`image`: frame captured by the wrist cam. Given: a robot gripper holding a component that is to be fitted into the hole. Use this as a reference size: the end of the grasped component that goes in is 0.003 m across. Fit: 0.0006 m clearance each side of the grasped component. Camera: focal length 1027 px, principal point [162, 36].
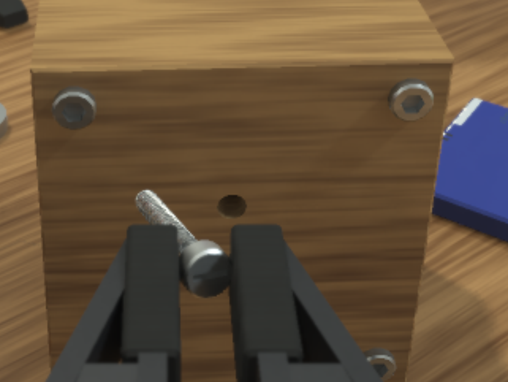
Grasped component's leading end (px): [145, 200]
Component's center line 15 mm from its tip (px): [186, 247]
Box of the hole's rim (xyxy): [217, 194, 246, 218]
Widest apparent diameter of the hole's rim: 30 px
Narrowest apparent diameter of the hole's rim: 24 px
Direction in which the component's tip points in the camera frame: [-0.32, -0.21, 0.92]
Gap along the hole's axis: 9.7 mm
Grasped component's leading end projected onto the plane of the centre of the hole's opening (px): [143, 157]
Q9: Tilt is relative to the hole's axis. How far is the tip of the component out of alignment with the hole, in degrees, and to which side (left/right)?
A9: 18 degrees, left
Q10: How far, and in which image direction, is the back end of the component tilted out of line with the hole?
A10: 18° to the right
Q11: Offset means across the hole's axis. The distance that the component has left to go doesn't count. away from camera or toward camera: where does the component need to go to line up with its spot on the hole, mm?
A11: away from camera, 10.0 mm
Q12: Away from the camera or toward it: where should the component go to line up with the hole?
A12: Away from it
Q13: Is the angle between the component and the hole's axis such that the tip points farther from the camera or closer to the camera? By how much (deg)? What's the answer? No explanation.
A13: 12° farther
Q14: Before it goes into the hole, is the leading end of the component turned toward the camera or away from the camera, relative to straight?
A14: away
